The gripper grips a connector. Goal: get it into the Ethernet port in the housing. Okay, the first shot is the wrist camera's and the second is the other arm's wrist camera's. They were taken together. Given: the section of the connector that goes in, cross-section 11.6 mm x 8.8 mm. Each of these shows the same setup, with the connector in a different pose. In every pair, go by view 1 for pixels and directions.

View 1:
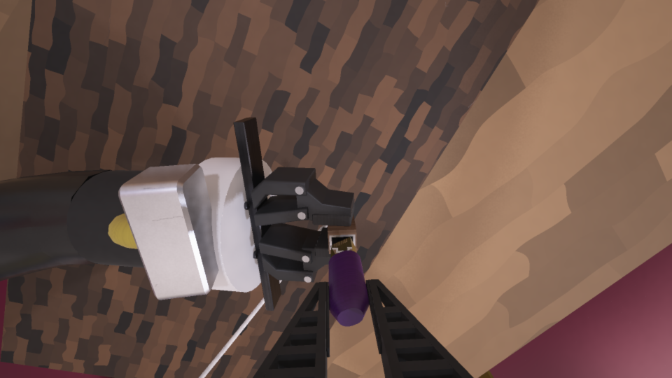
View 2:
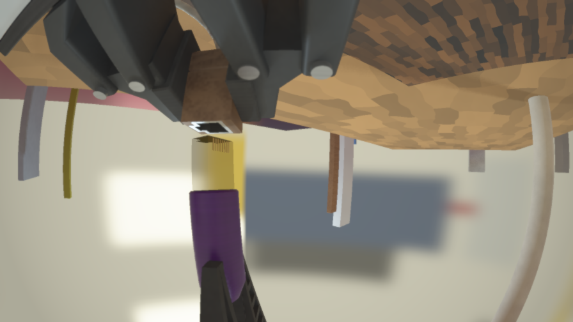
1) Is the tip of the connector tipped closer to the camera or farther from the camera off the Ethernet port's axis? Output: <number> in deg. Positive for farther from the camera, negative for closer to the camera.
3.0
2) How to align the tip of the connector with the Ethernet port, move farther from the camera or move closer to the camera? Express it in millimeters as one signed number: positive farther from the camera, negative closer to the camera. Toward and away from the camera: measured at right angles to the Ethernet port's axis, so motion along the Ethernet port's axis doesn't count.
0.0
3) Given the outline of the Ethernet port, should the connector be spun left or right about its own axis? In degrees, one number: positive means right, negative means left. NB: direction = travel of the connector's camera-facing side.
22.7
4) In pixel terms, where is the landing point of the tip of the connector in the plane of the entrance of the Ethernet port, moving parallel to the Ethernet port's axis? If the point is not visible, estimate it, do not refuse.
(342, 242)
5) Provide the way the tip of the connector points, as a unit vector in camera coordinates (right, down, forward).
[-0.03, -0.33, 0.94]
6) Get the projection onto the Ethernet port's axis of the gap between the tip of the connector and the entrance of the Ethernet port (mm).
3.7 mm

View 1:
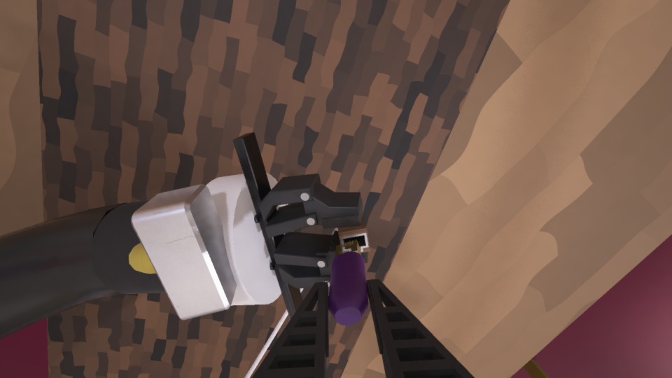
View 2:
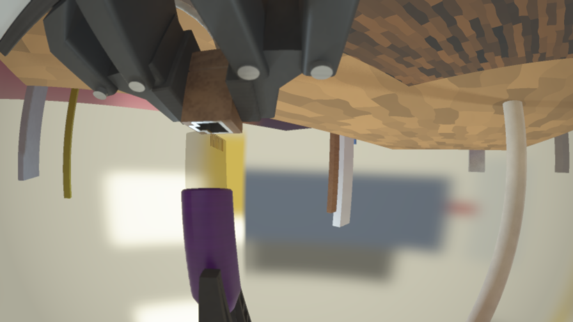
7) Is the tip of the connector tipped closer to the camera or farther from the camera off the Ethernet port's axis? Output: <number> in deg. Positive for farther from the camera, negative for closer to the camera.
3.9
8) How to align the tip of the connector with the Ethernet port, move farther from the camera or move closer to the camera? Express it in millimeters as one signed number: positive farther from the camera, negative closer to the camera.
-0.5
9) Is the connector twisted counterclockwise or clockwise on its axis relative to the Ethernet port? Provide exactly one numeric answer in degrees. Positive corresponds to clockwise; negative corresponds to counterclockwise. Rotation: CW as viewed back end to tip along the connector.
-9.4
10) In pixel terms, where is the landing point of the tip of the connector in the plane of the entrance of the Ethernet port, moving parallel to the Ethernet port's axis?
(347, 244)
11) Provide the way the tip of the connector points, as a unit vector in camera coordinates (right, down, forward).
[0.04, -0.30, 0.95]
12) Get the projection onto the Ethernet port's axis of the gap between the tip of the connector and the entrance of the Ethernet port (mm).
3.4 mm

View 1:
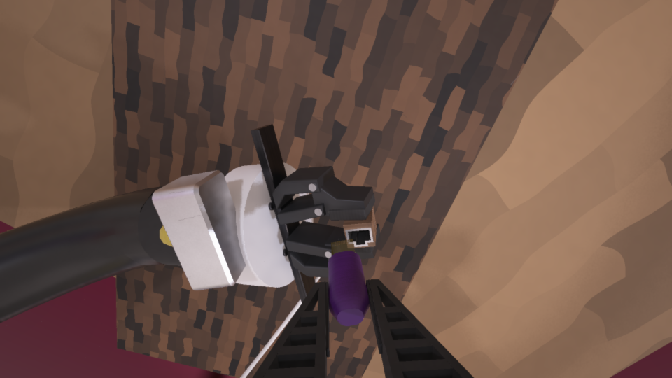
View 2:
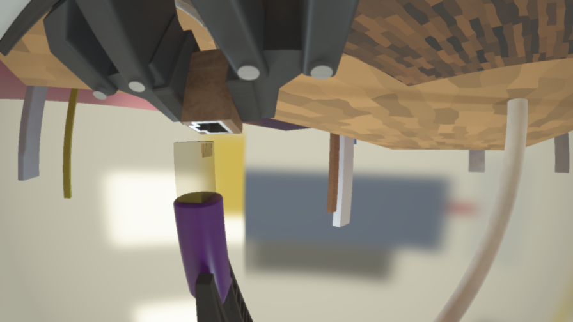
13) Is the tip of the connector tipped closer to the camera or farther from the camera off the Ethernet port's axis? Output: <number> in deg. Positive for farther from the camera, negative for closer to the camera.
3.8
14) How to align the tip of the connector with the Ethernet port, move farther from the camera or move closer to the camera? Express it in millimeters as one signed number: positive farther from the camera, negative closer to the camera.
-4.6
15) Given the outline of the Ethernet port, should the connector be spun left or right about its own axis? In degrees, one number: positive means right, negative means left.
-0.7
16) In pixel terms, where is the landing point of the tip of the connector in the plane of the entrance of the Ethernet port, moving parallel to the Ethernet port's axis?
(344, 240)
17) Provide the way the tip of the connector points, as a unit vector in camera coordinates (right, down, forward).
[-0.03, -0.33, 0.94]
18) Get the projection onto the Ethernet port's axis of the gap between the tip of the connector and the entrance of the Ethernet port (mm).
5.9 mm

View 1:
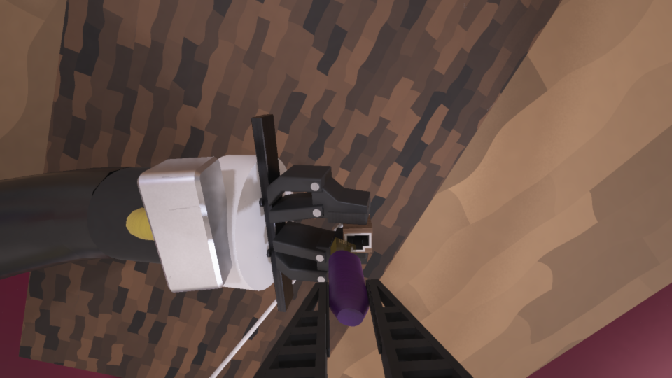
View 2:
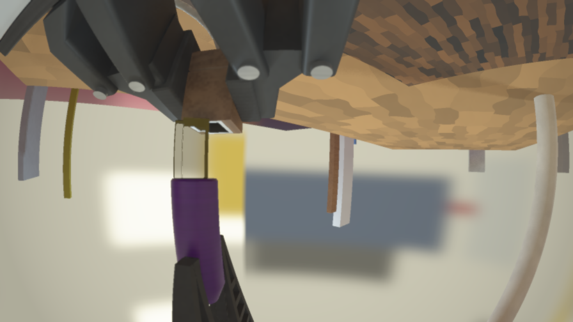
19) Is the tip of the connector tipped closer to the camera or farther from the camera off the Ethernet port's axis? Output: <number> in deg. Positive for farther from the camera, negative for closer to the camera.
0.7
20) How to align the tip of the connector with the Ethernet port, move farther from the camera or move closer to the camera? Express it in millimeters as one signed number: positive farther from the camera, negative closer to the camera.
-2.3
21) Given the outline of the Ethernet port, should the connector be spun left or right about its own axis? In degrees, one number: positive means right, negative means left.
-26.7
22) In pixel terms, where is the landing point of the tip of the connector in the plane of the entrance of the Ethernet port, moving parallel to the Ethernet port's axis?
(342, 245)
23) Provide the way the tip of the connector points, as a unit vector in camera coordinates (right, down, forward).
[-0.03, -0.33, 0.94]
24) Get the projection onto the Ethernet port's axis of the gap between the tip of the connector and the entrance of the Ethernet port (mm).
0.5 mm

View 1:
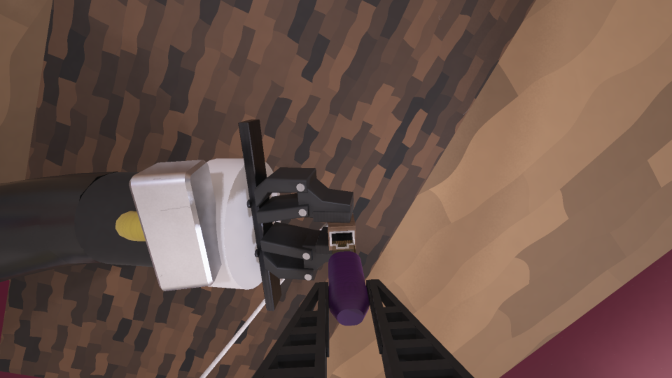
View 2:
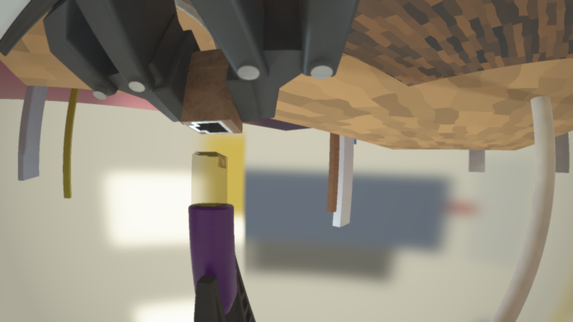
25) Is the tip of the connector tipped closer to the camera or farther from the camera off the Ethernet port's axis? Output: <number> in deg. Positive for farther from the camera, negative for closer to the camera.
0.0
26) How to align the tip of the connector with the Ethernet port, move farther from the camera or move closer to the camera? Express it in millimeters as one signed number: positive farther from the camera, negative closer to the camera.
0.0
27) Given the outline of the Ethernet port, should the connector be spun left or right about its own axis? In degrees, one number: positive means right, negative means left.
0.0
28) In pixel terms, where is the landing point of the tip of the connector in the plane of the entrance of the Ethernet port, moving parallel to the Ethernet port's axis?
(342, 238)
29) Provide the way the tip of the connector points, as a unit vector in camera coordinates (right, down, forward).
[-0.03, -0.33, 0.94]
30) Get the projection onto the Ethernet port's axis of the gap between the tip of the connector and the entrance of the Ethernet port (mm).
8.1 mm
